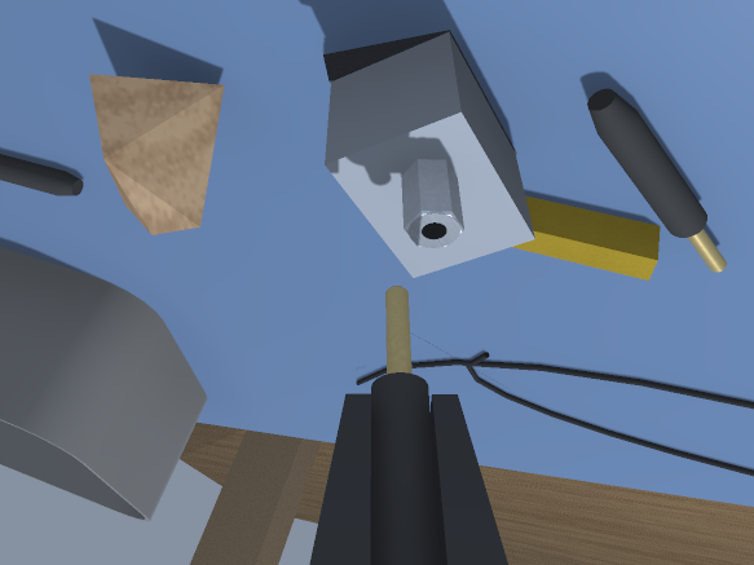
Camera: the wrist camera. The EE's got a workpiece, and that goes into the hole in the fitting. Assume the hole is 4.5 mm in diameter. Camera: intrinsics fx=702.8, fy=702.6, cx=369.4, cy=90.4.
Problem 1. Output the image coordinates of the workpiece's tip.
(396, 290)

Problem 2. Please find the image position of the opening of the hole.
(434, 230)

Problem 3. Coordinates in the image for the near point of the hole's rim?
(434, 222)

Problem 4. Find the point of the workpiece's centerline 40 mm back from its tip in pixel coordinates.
(404, 547)

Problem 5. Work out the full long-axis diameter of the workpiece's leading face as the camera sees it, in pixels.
16 px

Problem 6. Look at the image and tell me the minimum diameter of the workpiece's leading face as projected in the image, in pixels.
10 px

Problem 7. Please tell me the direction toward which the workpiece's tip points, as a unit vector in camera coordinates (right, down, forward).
[0.00, -0.62, 0.79]

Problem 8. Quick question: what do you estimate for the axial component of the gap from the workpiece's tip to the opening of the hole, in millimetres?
6 mm

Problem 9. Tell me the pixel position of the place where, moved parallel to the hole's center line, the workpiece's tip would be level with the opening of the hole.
(395, 262)

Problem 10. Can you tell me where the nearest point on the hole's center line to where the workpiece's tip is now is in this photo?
(436, 259)

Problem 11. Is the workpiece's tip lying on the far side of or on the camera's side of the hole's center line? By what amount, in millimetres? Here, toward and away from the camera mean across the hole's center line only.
Far side, 8 mm

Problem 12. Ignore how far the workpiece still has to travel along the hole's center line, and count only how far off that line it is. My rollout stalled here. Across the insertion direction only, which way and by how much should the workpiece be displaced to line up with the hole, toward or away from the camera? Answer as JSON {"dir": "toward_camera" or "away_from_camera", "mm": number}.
{"dir": "toward_camera", "mm": 8}
